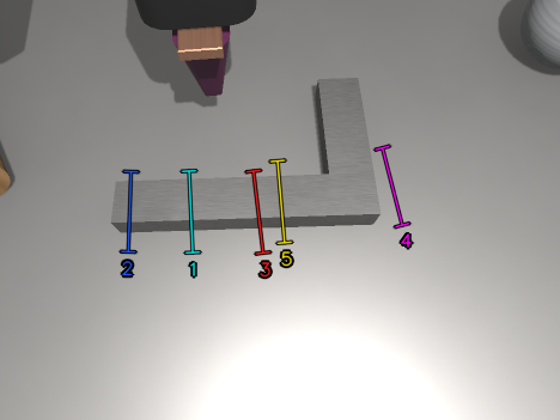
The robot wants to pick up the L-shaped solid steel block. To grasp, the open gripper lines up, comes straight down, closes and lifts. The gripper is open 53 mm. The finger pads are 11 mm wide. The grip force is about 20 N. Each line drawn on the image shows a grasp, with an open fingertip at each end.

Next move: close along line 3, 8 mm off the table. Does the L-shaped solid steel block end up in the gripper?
Yes.
